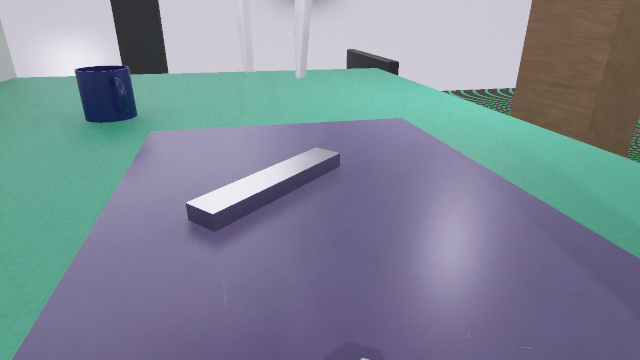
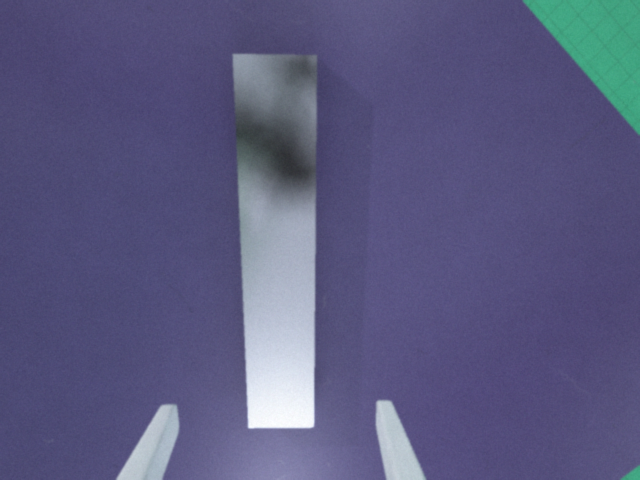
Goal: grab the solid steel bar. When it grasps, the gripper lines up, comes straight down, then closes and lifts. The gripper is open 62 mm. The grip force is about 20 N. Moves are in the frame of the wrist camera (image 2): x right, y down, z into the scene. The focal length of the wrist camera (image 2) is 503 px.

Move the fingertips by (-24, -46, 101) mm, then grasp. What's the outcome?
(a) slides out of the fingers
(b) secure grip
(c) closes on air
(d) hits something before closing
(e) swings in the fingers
d

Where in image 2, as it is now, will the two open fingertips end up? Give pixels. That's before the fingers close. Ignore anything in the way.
(186, 257) and (307, 256)

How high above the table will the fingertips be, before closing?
7 mm
